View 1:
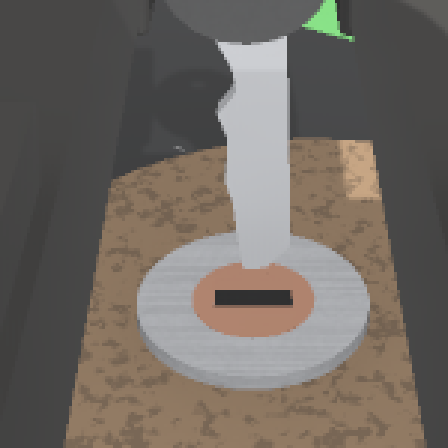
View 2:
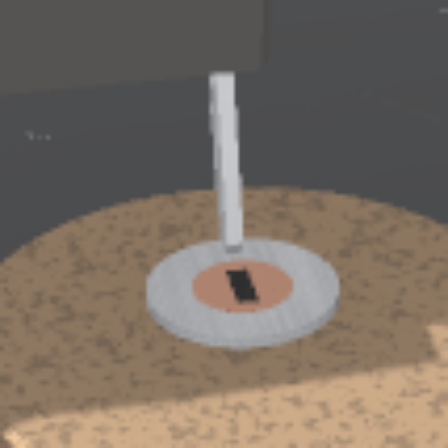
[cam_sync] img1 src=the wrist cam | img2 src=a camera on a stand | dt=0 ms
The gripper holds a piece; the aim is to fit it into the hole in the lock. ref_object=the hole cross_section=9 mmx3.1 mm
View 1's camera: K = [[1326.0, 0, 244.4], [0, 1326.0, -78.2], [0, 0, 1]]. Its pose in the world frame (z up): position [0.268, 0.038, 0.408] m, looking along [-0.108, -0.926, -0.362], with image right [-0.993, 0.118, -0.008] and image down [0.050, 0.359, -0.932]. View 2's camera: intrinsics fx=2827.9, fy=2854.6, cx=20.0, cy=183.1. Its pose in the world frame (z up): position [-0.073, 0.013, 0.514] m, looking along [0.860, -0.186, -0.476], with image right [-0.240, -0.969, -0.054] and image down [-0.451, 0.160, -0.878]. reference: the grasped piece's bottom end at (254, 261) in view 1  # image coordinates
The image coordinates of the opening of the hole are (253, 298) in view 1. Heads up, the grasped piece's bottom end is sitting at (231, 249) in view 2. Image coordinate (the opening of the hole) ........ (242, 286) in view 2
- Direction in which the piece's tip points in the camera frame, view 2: [0.09, 0.88, 0.46]
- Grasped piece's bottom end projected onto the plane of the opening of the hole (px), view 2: (232, 287)
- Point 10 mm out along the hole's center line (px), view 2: (241, 223)
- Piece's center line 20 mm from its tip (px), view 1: (249, 109)

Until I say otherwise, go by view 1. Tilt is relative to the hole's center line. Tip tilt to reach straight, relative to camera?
2.0° toward the camera.

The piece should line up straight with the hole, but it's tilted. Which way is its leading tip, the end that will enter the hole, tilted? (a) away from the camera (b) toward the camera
a
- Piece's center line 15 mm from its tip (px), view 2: (224, 152)
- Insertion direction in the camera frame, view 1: [0.01, 0.93, 0.36]

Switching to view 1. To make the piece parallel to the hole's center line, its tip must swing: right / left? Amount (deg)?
1.1° left

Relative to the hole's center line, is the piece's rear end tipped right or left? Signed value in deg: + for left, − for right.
1.1
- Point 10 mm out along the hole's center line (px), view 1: (252, 225)
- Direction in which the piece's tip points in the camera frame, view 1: [0.03, 0.92, 0.39]
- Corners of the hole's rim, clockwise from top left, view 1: (214, 290), (291, 289), (292, 306), (214, 306)
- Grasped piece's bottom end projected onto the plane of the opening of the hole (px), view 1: (254, 306)

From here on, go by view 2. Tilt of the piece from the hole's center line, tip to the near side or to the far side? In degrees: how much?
0.8° to the near side

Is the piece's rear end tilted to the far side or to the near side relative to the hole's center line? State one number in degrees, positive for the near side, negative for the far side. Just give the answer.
-0.8
